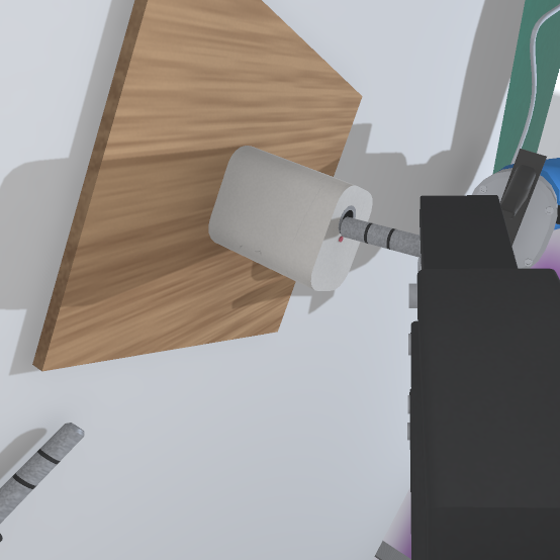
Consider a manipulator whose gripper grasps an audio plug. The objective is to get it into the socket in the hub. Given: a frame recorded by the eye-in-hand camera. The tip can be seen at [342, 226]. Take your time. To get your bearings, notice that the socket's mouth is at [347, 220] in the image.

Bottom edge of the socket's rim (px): [343, 230]
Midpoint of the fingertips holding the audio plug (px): [454, 241]
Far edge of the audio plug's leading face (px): [345, 227]
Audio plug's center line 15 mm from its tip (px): [386, 237]
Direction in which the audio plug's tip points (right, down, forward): [-0.91, -0.27, 0.31]
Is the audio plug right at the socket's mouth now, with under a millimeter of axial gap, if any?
Yes
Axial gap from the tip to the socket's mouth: 0.4 mm
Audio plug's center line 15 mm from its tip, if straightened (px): [384, 243]
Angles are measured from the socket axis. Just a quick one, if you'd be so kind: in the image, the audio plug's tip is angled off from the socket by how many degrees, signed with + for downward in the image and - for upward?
+7°
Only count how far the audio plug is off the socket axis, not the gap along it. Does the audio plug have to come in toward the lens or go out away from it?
out
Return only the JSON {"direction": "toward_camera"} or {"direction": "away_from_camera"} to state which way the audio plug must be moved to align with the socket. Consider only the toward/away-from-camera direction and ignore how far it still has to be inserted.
{"direction": "away_from_camera"}
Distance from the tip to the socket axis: 3.1 mm
